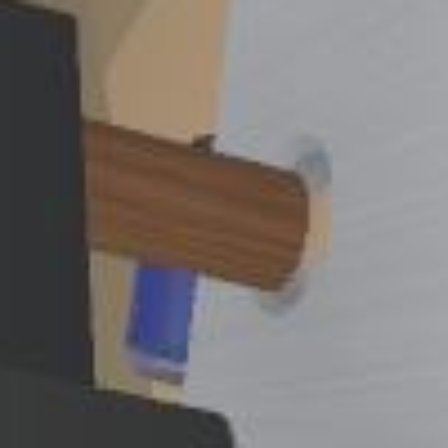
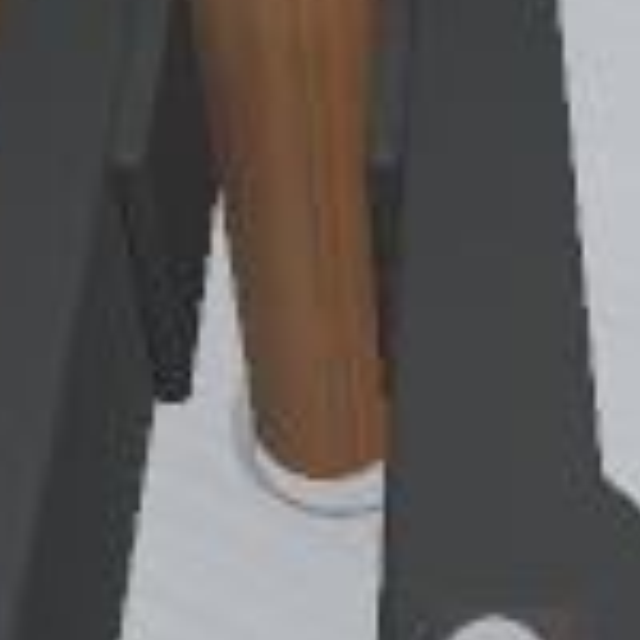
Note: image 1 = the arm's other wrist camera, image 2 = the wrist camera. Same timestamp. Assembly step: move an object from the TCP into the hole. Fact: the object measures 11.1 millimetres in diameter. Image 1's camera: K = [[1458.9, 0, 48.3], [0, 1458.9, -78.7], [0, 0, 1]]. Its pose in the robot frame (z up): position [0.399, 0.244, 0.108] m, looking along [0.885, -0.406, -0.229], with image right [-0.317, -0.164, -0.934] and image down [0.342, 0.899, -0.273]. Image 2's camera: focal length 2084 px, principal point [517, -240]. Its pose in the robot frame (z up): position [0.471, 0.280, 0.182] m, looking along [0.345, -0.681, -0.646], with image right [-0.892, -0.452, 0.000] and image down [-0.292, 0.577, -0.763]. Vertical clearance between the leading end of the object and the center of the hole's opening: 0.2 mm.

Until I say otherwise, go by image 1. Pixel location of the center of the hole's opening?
[287, 223]
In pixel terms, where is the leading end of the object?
[280, 231]
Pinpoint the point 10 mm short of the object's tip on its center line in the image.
[180, 206]
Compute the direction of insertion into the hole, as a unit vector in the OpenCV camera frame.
[0.93, 0.27, 0.23]
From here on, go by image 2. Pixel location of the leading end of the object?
[331, 409]
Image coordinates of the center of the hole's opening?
[347, 410]
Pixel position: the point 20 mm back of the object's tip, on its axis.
[313, 238]
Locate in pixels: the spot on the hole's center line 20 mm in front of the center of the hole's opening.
[331, 238]
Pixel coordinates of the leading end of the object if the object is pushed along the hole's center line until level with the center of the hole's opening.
[331, 411]
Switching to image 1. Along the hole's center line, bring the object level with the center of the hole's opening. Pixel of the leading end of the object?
[282, 231]
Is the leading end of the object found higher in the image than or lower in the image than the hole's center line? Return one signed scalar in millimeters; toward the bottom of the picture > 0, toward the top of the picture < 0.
0.8
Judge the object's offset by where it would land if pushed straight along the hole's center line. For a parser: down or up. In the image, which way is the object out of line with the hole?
down
